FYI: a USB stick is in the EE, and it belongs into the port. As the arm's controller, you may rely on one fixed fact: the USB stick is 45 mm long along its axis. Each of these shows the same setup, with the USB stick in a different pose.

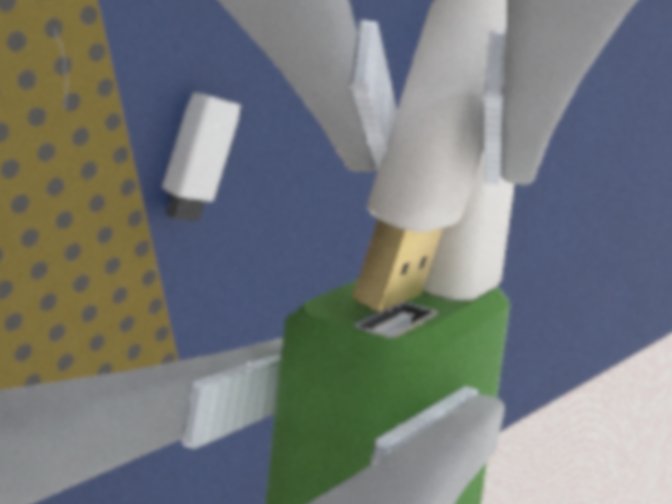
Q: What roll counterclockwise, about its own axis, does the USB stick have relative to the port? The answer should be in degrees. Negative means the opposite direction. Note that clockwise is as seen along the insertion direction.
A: 0
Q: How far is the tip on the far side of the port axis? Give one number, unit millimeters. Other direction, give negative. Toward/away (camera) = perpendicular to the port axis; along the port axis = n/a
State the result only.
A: 1.0
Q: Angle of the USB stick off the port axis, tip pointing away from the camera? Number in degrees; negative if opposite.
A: 2
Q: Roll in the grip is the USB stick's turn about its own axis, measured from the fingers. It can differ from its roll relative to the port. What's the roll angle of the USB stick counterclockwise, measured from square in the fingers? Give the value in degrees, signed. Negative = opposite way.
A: -22
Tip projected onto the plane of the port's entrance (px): (384, 315)

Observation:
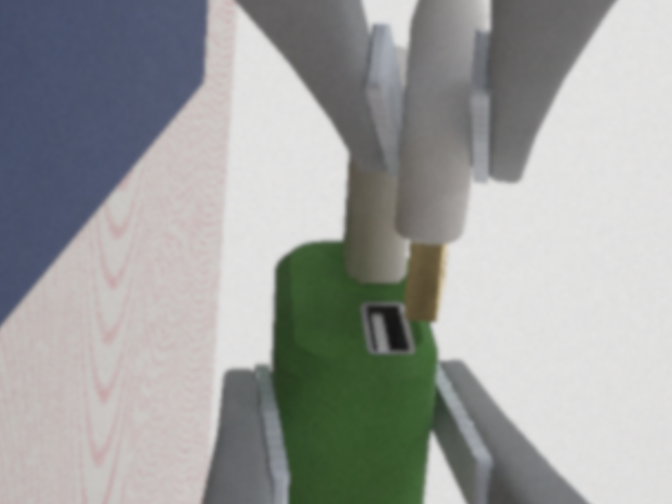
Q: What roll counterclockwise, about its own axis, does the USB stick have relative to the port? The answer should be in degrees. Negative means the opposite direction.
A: -15
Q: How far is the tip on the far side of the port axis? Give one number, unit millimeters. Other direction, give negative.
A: 0.8
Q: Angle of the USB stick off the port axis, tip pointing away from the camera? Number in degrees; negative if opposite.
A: -1
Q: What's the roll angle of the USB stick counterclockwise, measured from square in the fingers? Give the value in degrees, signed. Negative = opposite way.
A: 0
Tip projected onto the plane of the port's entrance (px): (422, 327)

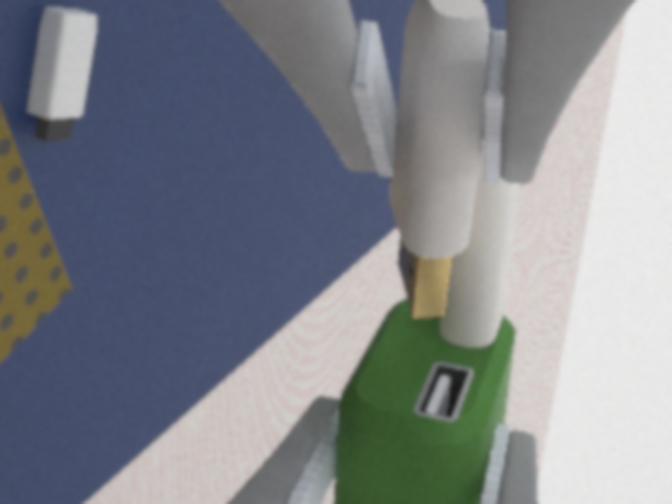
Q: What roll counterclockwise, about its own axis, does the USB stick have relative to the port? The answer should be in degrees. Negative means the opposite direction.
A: 27
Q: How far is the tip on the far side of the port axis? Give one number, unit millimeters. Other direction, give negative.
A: 1.1
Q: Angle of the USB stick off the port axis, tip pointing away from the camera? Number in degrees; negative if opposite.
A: 11
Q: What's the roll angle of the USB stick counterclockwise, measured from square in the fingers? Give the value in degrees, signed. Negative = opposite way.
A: 18
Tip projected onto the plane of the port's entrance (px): (411, 383)

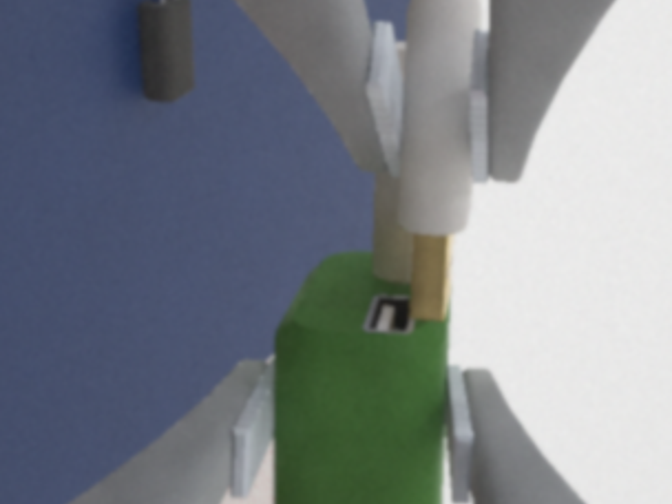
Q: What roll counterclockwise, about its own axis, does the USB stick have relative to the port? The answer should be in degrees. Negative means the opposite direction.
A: -2
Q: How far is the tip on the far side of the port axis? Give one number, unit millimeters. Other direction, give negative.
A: 3.1
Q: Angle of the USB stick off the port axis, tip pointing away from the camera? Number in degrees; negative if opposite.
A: 0
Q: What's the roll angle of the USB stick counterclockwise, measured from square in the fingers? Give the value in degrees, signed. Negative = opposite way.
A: 0
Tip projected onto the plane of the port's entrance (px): (431, 306)

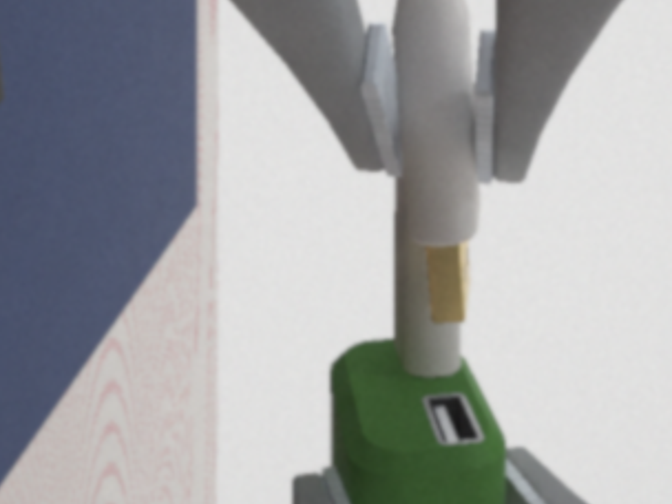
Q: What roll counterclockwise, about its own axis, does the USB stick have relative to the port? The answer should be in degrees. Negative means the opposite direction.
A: -16
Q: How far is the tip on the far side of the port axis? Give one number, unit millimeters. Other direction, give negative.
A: 1.5
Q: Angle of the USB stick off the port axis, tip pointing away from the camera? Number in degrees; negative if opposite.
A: 5
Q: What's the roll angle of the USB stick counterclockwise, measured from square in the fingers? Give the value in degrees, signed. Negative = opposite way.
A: 0
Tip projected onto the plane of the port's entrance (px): (450, 412)

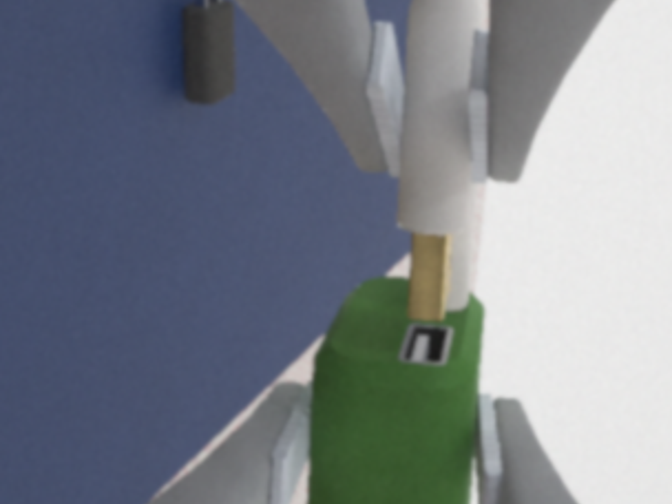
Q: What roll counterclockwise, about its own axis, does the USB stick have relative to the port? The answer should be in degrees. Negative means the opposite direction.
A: 0
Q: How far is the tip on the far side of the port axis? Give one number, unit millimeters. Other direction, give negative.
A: 0.0
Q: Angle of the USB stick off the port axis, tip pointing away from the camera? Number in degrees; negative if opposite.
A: 0
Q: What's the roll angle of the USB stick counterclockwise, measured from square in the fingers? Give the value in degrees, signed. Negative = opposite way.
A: 0
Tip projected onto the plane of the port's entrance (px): (426, 343)

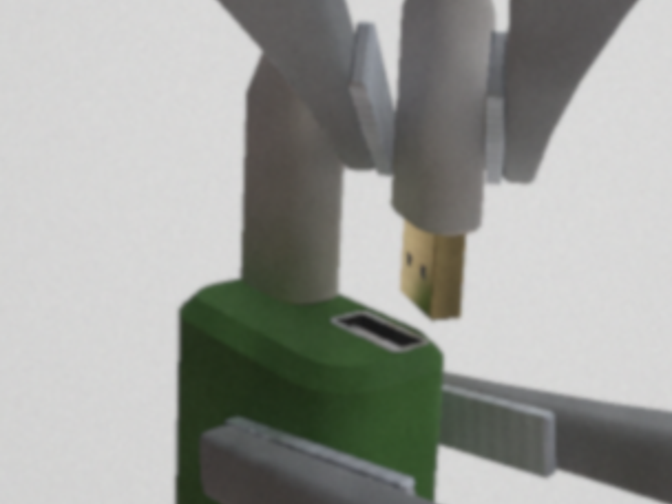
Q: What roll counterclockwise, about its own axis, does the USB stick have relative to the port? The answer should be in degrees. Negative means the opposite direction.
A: -22
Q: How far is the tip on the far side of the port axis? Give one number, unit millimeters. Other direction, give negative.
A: 6.0
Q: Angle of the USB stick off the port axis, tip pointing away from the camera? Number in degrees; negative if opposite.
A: 0
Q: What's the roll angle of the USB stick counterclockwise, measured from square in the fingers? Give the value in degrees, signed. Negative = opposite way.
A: 27
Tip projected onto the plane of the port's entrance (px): (428, 317)

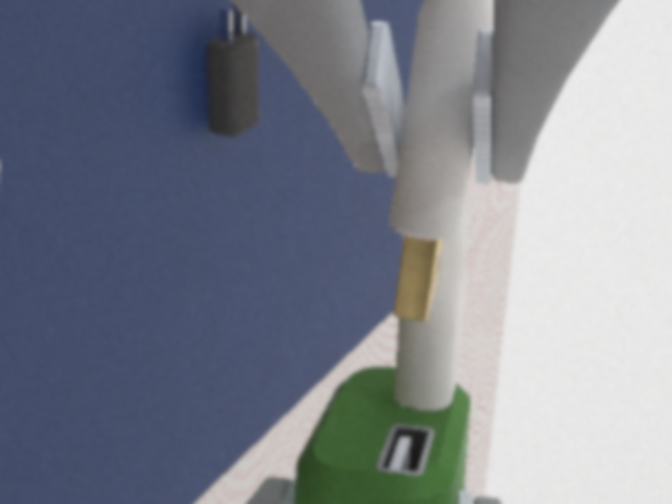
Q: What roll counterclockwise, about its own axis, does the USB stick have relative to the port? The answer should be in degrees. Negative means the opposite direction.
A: 2
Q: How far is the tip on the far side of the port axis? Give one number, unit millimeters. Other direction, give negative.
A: 0.0
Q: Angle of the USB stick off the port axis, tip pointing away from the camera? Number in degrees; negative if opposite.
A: 4
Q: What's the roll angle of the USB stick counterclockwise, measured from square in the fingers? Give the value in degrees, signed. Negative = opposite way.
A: 0
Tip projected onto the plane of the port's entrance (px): (405, 448)
